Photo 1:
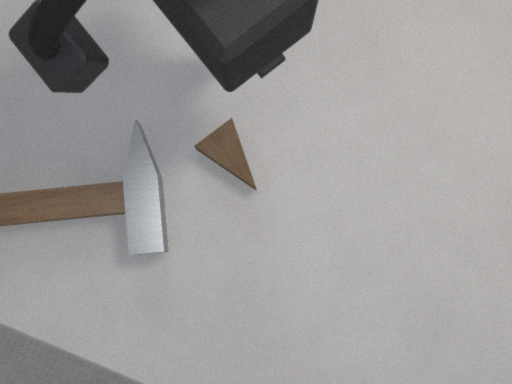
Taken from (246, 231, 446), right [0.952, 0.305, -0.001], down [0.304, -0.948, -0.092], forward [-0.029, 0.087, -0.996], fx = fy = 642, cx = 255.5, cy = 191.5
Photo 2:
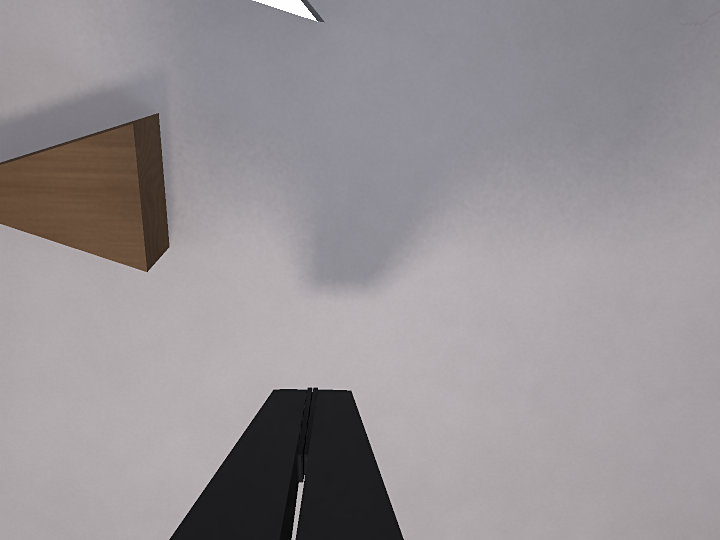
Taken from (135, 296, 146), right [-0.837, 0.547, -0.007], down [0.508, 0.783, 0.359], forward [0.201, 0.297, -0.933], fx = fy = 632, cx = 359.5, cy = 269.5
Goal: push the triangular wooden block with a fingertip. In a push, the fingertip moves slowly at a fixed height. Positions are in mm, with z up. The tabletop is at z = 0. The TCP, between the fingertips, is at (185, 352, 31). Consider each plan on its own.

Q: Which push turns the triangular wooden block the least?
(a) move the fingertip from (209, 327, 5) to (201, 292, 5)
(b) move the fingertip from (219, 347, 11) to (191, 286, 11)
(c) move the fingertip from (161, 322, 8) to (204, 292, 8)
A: (c)

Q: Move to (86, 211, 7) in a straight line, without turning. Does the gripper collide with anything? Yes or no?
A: Yes

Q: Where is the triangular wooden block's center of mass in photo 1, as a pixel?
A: (228, 152)

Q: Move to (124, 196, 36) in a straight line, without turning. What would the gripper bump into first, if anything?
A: Nothing

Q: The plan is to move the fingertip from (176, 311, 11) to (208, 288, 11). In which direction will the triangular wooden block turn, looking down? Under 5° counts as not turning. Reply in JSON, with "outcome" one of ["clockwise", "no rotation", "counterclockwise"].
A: {"outcome": "no rotation"}

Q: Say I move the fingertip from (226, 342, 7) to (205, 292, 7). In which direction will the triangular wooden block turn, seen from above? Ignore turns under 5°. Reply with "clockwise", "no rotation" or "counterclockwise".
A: counterclockwise

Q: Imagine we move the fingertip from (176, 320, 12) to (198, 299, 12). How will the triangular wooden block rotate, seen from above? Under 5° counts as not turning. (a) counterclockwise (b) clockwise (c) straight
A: c

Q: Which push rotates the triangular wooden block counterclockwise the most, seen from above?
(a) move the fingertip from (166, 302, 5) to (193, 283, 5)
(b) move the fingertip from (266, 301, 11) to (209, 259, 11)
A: (a)
